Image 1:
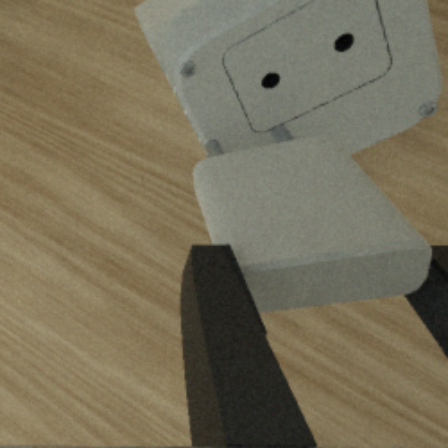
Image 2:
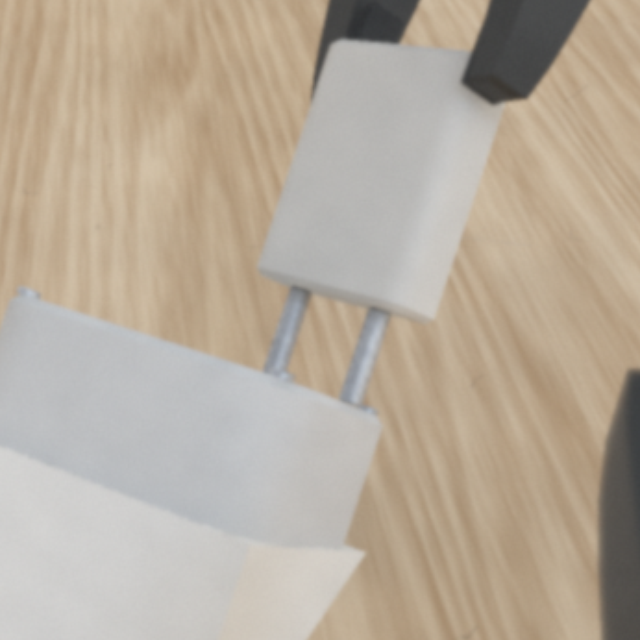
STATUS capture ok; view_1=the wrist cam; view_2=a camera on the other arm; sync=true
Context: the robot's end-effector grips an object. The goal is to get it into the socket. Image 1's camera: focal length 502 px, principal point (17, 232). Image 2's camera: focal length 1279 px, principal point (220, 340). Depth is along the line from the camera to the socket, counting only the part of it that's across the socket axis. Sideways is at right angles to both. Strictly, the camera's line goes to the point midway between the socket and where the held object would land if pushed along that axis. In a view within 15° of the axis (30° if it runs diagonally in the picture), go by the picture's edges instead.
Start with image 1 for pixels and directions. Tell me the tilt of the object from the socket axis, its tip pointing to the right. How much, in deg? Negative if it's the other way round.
0
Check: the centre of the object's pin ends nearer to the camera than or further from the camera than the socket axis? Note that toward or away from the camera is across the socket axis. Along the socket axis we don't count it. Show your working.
Image 1: tip at (244, 138), socket at (306, 62)
Image 2: tip at (309, 390), socket at (178, 347)
Let g be the gap along the axis, d the offset away from image 1's camera, and s the offset to the right in image 1
s ≈ -23.9 mm
In image 1 it looks 4.5 mm out along the axis: 0.51 g + 0.85 d + 0.12 s = 4.5
In image 2 it looks 0.3 mm out along the axis: 1.0 g - 0.02 d - 0.01 s = 0.3
Solving: g = 0.2 mm, d = 8.5 mm
=> Further
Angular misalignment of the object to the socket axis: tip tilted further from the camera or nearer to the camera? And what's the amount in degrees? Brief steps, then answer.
If it were straight, the object would be seen about 33° from end-on
It's seen about 31° from end-on
Its tail end leans 33 - 31 = 2° nearer to the camera, so its tip points further from the camera
=> 2° further
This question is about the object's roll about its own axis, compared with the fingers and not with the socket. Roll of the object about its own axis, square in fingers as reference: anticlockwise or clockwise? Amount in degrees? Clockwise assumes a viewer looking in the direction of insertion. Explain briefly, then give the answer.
Across its tip, its midline runs from (204, 146) to (286, 129)
Square in the fingers, that would run from (205, 136) to (284, 140)
So it's rolled about 17° anticlockwise
=> 17° anticlockwise
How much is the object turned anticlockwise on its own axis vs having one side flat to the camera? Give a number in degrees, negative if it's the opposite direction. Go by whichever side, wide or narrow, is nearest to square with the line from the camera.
-21
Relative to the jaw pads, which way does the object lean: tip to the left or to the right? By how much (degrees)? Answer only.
5° right
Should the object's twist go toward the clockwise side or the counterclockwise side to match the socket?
counterclockwise
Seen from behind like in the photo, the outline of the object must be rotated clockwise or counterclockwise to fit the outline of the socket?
counterclockwise
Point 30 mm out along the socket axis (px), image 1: (356, 108)
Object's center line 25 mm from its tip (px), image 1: (269, 181)
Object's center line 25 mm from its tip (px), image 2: (352, 261)
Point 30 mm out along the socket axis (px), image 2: (231, 191)
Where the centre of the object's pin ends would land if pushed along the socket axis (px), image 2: (309, 392)
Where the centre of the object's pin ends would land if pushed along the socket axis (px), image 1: (244, 137)
